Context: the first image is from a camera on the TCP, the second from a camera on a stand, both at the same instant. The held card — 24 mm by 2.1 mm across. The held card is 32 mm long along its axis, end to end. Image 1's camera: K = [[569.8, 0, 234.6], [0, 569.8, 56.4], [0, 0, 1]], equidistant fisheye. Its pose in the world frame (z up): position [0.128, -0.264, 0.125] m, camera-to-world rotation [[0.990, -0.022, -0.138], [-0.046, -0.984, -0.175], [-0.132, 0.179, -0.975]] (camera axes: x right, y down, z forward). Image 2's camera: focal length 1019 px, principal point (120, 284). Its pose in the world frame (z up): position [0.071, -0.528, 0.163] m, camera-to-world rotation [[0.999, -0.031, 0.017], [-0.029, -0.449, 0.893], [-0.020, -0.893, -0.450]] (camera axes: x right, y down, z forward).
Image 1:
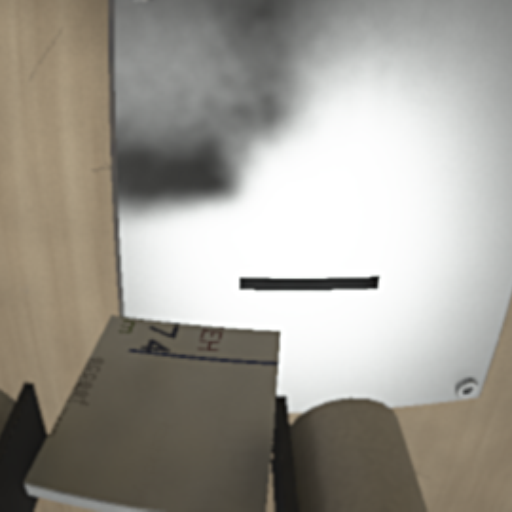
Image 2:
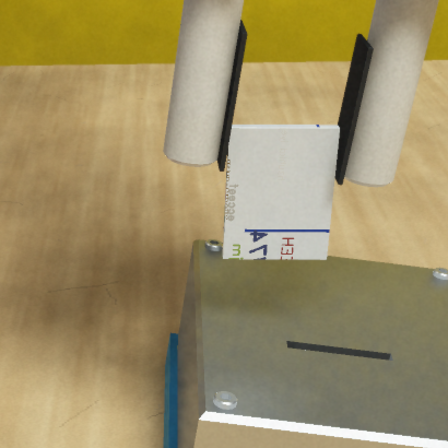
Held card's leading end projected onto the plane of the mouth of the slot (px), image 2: (259, 330)
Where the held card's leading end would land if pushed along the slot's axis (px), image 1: (202, 258)
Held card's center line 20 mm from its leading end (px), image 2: (280, 177)
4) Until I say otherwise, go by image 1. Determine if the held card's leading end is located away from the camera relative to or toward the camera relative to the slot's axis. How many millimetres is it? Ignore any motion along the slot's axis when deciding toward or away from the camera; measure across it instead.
7 mm toward
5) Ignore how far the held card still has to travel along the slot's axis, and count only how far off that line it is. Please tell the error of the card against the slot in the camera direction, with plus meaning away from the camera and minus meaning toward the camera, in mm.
-7 mm
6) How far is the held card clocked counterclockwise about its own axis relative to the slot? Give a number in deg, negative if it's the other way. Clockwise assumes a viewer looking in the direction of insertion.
2
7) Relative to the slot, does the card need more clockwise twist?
Yes.
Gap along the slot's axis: 20 mm
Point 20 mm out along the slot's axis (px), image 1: (325, 357)
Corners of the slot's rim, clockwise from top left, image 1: (238, 275), (381, 275), (378, 290), (237, 291)
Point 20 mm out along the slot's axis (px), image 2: (357, 275)
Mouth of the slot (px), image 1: (310, 284)
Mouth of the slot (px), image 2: (339, 350)
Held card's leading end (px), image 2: (274, 257)
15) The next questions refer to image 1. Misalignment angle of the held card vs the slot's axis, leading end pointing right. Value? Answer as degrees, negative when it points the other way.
6
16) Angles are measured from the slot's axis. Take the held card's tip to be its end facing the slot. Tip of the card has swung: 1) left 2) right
2
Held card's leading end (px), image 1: (194, 329)
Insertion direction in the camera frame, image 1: [0.00, -0.19, 0.98]
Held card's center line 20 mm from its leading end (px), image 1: (164, 431)
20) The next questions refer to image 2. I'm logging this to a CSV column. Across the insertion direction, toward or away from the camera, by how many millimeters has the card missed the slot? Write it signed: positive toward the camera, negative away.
-1
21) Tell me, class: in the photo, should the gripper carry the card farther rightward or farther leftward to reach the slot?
It should carry it farther rightward.
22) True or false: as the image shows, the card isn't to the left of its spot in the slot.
False
